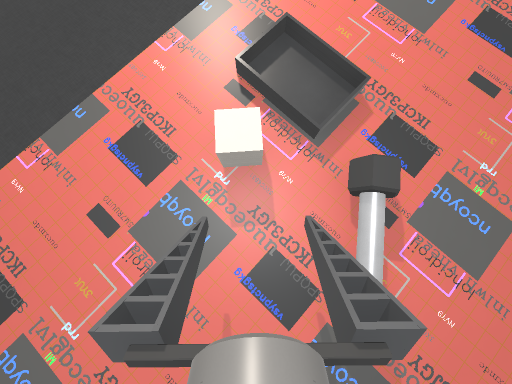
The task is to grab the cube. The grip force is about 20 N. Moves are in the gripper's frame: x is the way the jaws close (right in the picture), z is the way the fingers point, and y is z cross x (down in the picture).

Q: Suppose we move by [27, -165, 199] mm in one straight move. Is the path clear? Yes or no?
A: No

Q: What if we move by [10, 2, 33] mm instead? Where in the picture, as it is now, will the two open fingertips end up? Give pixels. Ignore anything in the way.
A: [224, 202] and [307, 201]

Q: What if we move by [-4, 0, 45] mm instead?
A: [212, 195] and [291, 194]

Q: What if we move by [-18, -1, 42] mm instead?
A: [199, 195] and [279, 194]

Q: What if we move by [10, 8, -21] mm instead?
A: [216, 246] and [322, 245]

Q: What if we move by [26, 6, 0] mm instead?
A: [238, 226] and [333, 225]

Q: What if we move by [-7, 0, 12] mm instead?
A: [202, 213] and [294, 212]

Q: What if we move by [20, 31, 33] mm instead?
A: [236, 224] and [313, 224]
